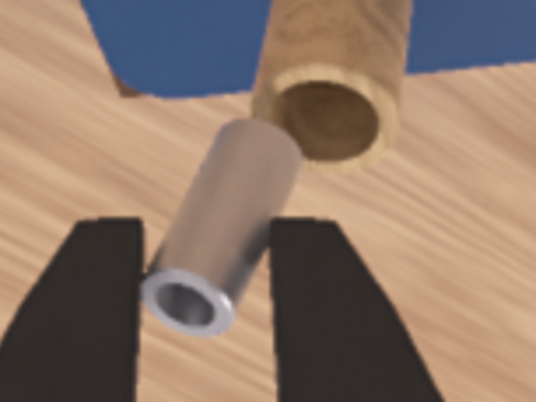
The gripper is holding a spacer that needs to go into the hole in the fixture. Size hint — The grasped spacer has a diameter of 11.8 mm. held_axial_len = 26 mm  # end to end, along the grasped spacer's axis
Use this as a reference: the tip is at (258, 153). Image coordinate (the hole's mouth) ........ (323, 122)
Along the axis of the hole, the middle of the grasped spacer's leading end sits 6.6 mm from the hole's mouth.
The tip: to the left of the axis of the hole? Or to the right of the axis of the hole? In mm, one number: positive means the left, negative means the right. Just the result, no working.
7
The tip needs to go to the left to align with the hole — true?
No
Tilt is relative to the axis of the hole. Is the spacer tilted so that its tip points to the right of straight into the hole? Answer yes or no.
yes
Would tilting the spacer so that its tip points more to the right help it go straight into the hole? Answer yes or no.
no
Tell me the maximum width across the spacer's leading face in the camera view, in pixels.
92
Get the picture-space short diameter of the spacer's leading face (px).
61
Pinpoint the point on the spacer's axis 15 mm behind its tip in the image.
(218, 237)
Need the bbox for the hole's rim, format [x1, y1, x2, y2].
[267, 80, 380, 162]
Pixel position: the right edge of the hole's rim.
(379, 132)
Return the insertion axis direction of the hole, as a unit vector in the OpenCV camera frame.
[0.16, -0.73, 0.67]
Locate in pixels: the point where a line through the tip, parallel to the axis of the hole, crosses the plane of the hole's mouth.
(265, 117)
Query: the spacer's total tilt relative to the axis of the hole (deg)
11
